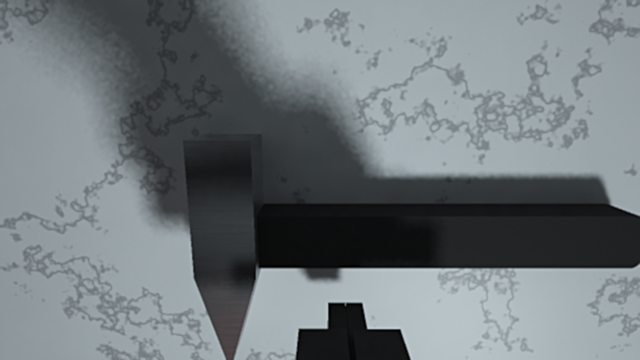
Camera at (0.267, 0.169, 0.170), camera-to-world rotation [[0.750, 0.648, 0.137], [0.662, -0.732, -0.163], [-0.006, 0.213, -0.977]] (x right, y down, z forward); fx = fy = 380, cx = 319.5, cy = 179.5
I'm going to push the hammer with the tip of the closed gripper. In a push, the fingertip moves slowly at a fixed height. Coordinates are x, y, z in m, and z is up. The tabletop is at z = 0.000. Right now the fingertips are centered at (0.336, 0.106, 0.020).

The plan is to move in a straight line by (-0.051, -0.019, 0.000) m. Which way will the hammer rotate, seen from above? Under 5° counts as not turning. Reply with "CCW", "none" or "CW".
CW

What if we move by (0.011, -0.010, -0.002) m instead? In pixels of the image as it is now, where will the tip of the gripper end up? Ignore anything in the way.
(348, 343)
